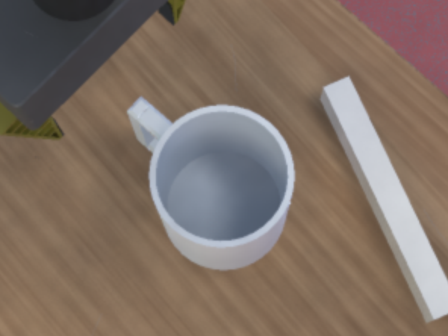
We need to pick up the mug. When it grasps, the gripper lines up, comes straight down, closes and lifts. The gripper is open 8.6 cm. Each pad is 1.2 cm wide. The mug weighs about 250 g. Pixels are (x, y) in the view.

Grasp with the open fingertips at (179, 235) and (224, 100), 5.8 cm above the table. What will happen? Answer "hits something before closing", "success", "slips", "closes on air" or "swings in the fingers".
hits something before closing
